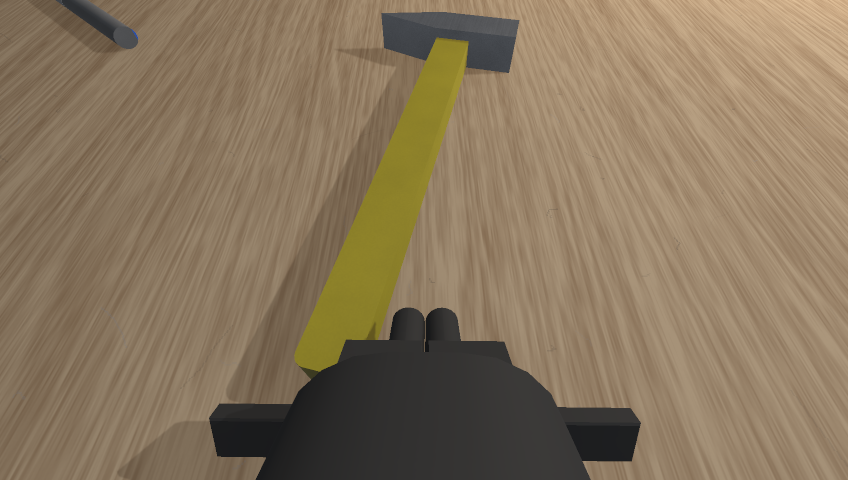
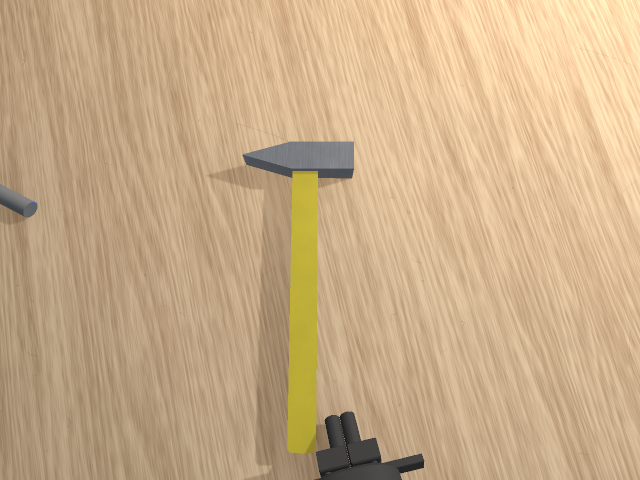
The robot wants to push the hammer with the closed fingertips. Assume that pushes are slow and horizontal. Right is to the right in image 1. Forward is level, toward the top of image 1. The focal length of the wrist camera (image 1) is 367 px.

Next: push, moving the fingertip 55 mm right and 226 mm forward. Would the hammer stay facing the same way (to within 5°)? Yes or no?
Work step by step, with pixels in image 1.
The push goes from [425, 333] to [498, 41].
In image 1, it goes mostly up.
The center of mass is at [454, 53].
The push's line passes right of the center of mass.
Pushing up, right of the center of mass, turns it counterclockwise.
Answer: No

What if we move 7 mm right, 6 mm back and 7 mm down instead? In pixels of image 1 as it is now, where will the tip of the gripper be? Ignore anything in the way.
[443, 354]
